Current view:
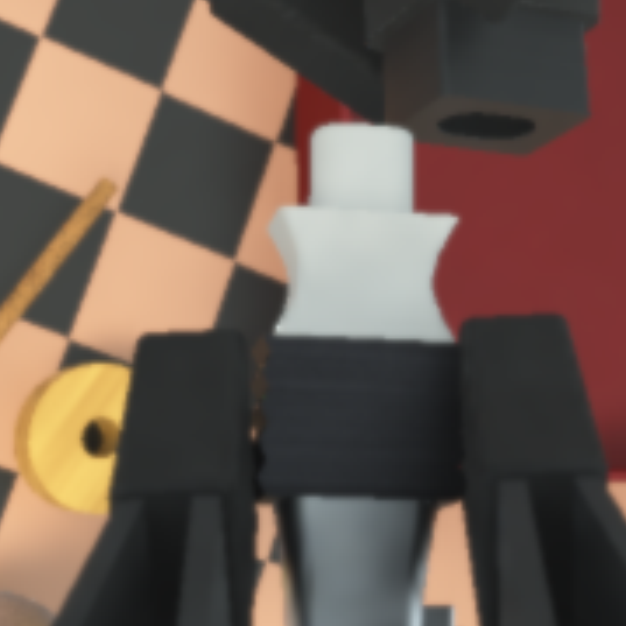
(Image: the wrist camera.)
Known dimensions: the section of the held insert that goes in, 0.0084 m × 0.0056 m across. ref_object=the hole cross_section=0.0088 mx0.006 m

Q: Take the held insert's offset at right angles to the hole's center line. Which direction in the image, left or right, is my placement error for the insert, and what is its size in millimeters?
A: Left, 10.5 mm
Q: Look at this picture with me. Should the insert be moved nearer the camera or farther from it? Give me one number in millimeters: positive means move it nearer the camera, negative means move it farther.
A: -5.5 mm
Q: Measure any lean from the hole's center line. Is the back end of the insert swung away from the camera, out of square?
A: Yes
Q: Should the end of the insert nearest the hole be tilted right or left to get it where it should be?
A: left
